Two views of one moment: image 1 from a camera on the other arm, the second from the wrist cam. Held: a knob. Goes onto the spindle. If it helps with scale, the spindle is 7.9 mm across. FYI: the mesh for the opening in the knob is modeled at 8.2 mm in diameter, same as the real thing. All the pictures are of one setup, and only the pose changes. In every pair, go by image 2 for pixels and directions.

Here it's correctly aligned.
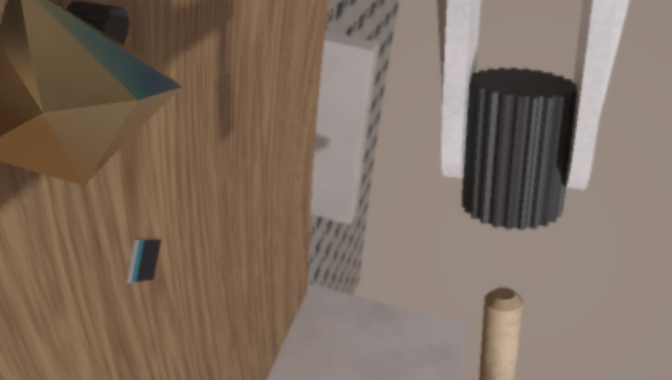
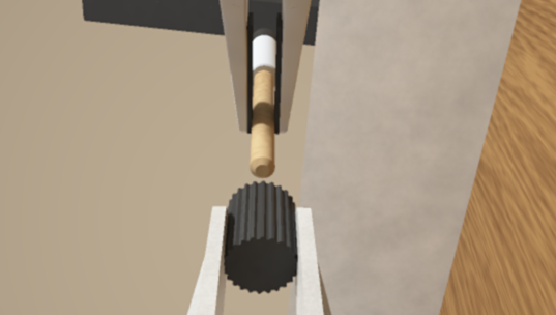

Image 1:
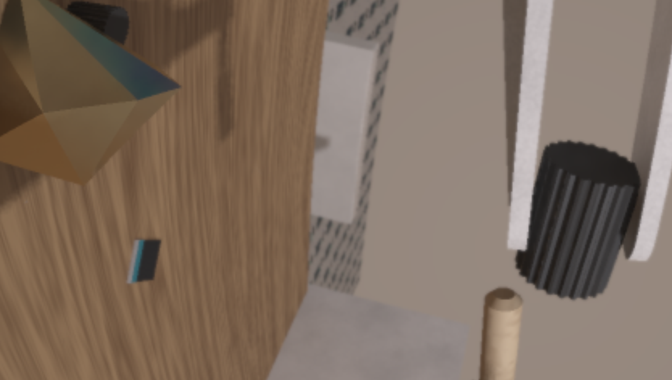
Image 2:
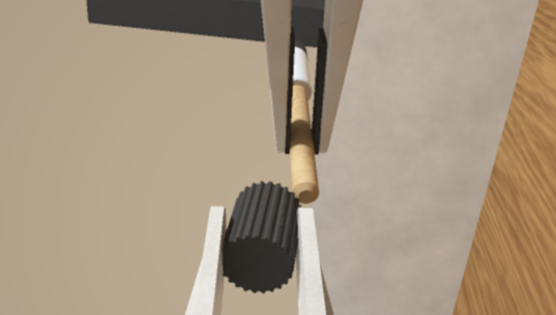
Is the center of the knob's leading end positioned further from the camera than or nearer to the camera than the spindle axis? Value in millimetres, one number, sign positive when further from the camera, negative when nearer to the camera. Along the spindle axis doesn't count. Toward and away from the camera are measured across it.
-1
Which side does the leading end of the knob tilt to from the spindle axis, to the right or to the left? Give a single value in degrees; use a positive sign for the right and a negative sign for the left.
+8
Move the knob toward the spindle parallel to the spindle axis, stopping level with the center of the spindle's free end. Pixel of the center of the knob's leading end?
[268, 196]

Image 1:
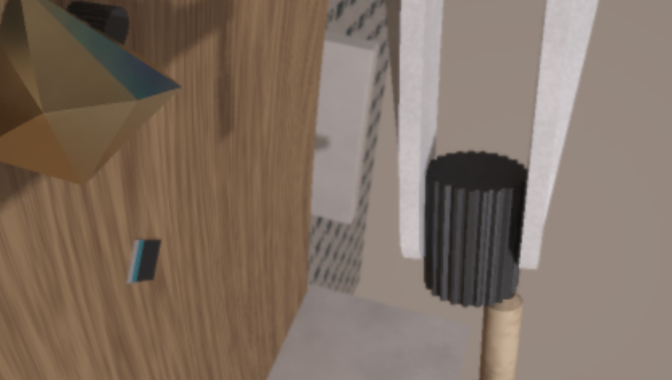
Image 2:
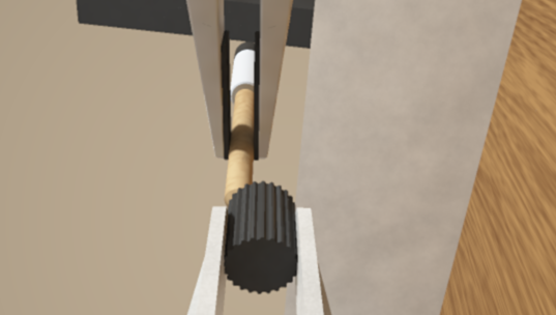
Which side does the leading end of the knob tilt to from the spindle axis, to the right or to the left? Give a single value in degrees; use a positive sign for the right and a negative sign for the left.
0
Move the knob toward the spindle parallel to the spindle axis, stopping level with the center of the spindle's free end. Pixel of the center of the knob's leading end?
[261, 203]
